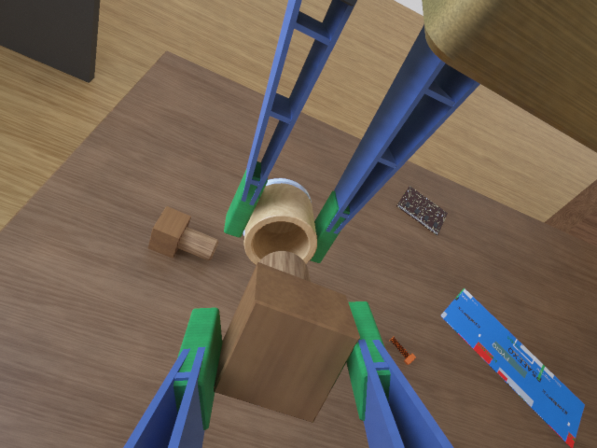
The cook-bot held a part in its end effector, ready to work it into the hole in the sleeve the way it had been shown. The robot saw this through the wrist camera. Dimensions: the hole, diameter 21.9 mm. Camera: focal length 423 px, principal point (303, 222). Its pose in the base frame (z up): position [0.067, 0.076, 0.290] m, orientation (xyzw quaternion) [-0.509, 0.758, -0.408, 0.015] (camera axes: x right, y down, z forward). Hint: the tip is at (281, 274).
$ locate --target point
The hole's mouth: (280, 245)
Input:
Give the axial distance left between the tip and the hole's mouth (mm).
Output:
20 mm

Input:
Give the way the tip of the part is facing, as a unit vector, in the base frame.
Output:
[0.68, -0.56, -0.46]

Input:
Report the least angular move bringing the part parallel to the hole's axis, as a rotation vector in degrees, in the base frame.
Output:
[-7, -14, 6]

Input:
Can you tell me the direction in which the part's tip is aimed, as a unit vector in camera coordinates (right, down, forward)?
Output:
[-0.07, -0.31, 0.95]

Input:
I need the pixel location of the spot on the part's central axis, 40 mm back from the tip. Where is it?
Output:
(284, 341)

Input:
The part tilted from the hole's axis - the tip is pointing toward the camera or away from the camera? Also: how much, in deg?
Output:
Away, 17°

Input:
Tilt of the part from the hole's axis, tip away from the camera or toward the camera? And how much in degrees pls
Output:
Away, 17°

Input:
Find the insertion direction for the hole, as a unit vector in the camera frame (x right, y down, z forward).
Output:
[-0.07, -0.58, 0.81]

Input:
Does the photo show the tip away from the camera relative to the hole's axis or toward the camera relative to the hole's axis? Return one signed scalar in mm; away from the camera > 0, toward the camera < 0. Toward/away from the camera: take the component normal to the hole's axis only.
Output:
-3

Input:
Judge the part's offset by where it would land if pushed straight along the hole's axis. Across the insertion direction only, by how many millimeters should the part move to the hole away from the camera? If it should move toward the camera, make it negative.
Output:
+3 mm

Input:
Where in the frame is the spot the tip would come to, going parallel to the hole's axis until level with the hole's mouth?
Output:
(280, 238)
